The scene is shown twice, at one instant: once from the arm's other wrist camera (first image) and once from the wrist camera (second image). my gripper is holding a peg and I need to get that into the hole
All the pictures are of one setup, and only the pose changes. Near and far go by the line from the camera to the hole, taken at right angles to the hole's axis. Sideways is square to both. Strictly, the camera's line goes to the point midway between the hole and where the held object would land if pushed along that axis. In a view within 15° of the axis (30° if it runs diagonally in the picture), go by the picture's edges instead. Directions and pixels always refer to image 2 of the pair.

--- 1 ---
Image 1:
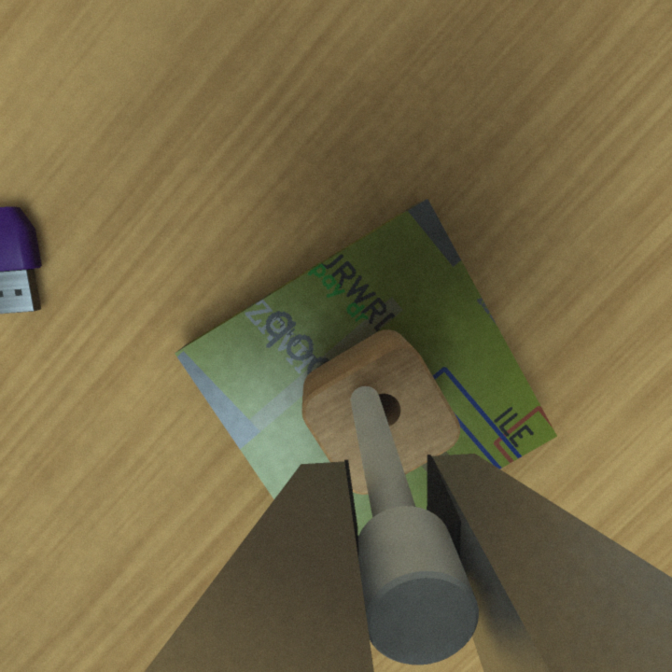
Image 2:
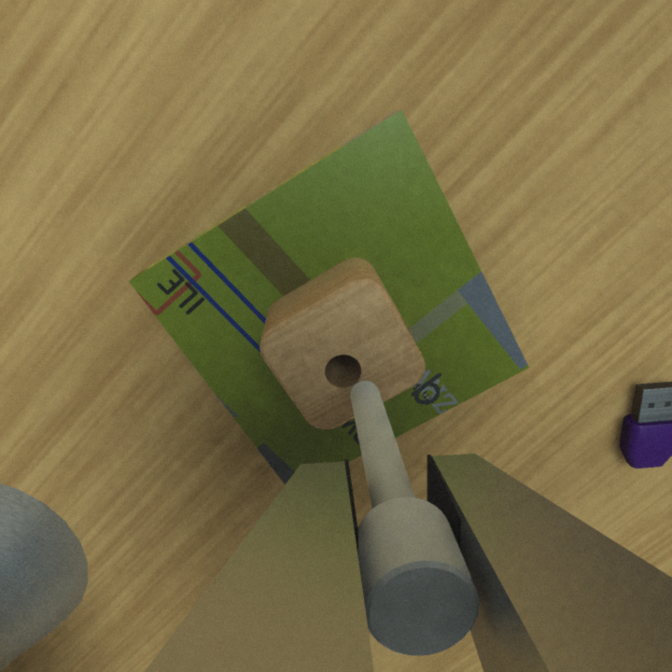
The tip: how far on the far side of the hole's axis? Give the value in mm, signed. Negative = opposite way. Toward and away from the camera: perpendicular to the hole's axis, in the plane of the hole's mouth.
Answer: 4.9

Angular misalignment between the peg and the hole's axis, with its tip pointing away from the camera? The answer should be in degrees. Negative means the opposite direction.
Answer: 5

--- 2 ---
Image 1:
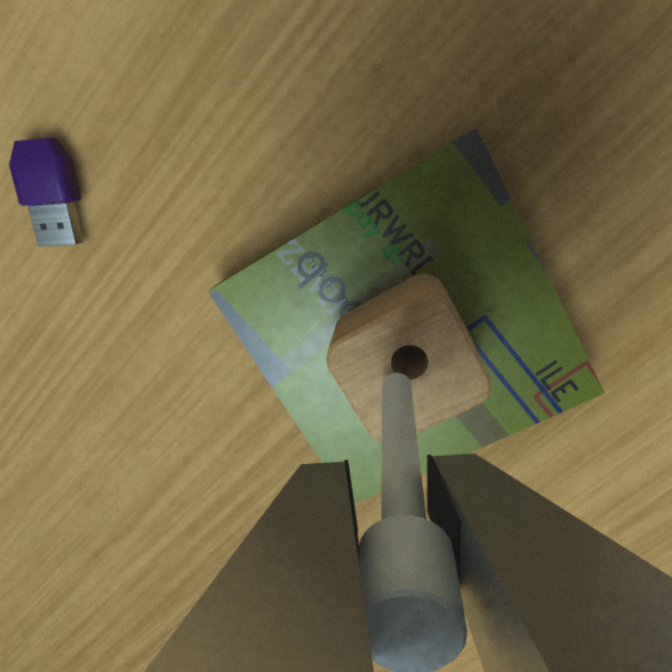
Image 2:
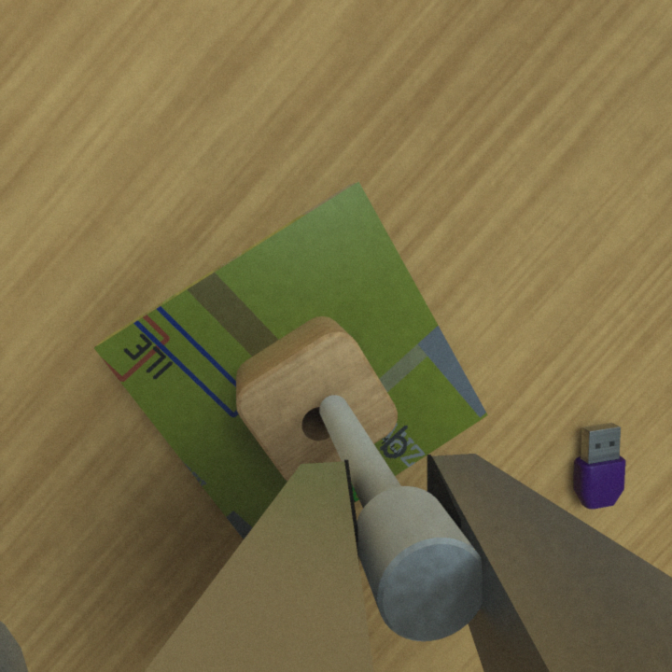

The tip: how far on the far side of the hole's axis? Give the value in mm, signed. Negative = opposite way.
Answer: -3.2

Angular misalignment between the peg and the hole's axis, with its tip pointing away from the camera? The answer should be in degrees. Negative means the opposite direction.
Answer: 2

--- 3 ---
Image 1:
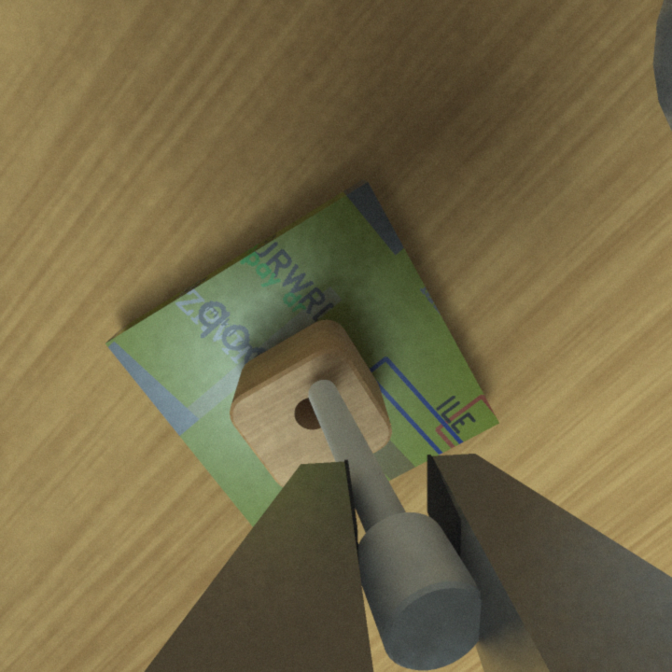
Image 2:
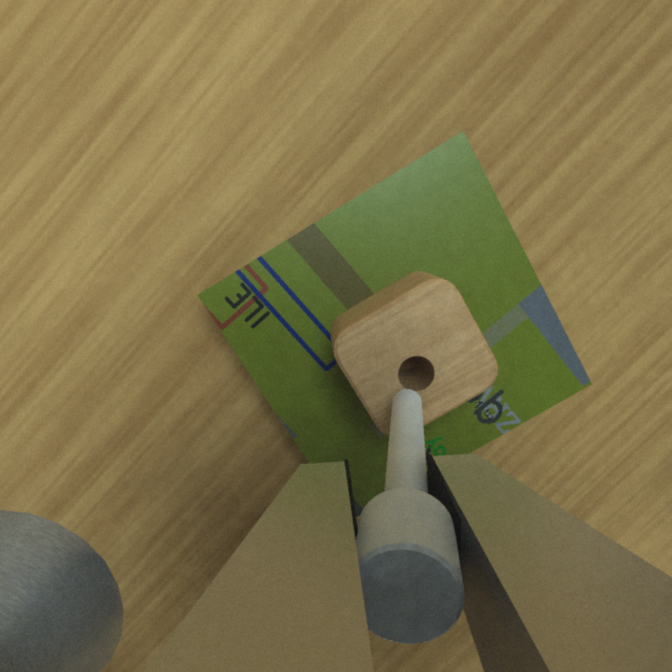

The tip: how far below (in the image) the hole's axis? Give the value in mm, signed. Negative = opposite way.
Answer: 6.4

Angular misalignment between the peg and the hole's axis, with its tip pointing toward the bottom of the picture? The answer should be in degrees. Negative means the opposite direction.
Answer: -1

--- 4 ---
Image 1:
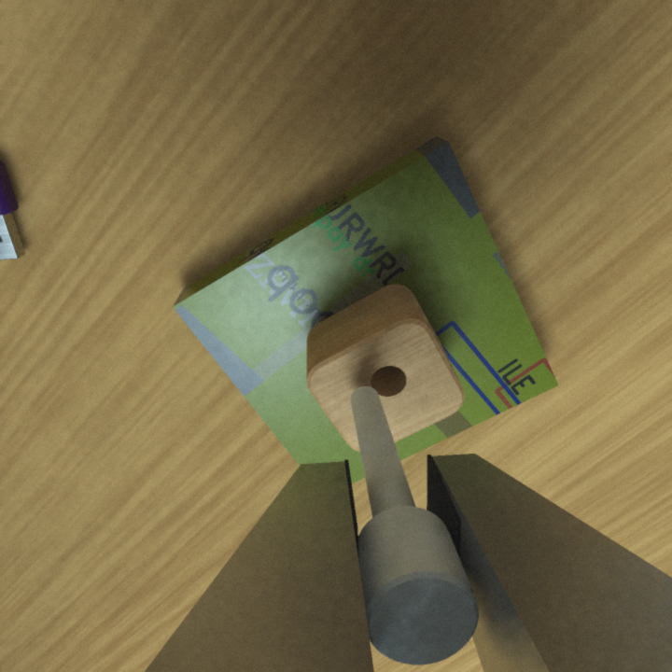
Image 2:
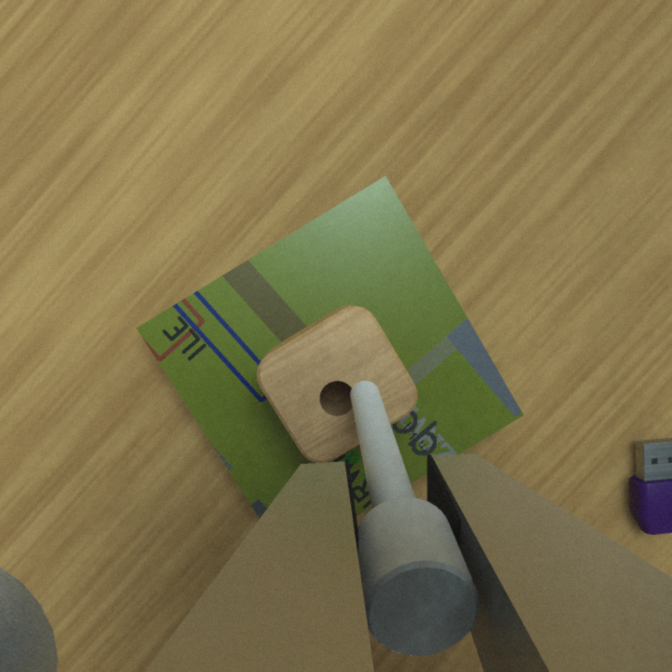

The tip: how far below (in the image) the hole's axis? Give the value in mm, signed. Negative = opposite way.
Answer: -1.9

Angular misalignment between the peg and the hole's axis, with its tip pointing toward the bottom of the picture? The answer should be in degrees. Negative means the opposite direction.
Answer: -11
